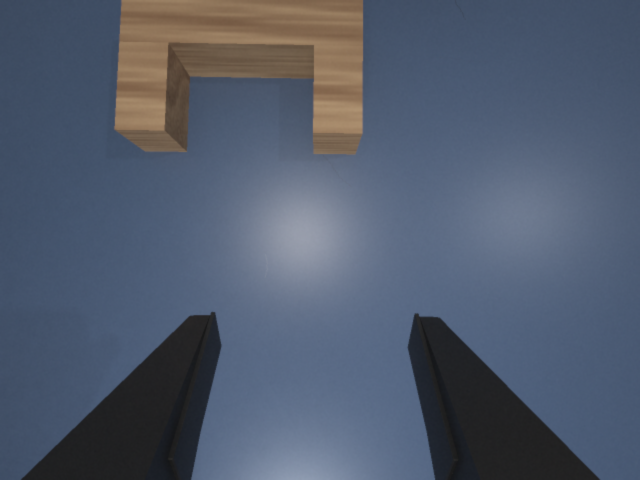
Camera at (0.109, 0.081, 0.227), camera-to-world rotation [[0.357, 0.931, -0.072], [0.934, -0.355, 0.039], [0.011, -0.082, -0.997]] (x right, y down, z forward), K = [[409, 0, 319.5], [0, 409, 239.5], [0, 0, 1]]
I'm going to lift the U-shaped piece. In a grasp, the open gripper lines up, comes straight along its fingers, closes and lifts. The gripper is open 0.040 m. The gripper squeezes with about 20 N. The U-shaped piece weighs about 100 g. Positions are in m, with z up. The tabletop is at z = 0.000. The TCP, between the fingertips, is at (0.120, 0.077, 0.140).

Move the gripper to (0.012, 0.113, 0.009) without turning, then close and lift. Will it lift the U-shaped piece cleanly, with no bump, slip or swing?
No

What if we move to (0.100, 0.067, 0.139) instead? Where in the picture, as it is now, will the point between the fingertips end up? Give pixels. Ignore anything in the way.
(237, 256)

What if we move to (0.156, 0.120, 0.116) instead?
(513, 385)

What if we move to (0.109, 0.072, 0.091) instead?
(288, 282)

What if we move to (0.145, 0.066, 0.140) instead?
(309, 463)

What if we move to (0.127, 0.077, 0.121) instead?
(324, 345)

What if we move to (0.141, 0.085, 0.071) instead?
(356, 349)
